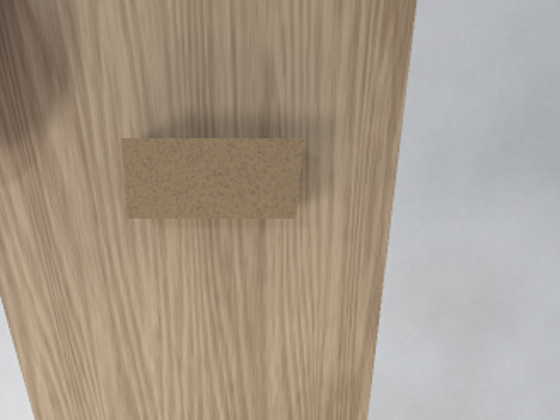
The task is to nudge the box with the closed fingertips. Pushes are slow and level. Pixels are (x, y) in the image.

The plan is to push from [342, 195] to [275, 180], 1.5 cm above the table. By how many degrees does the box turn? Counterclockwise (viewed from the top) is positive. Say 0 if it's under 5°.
0
